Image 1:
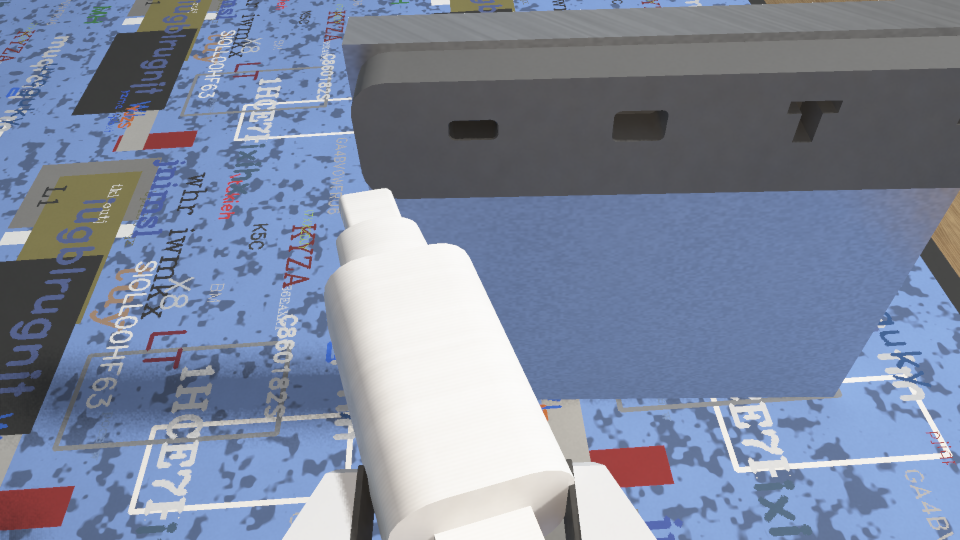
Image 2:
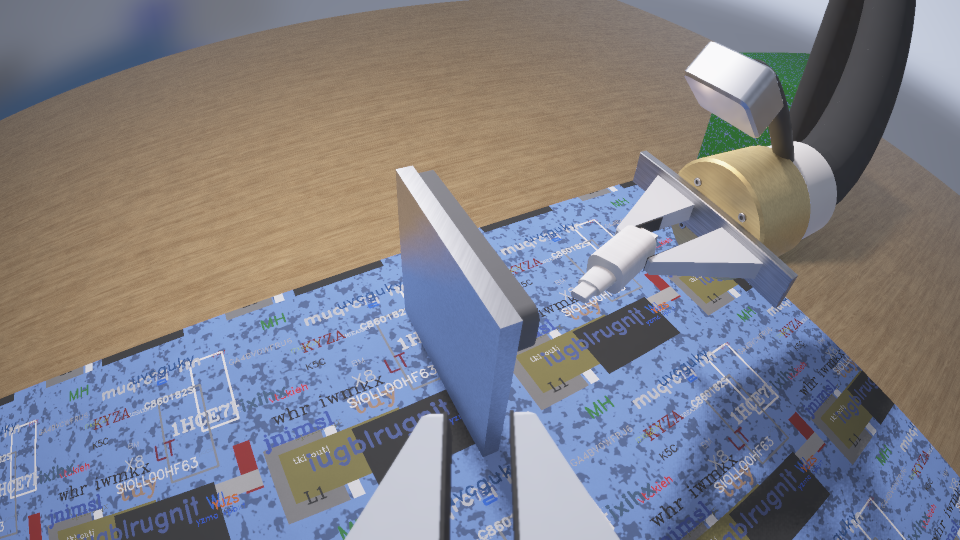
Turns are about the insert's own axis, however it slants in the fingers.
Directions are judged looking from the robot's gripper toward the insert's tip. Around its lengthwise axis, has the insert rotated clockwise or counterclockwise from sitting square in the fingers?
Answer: clockwise
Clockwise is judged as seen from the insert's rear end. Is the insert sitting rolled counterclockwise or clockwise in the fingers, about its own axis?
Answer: clockwise
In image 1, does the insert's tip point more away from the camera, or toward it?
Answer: away
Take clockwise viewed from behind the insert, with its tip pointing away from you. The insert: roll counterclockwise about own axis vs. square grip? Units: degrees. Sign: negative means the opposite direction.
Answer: -6
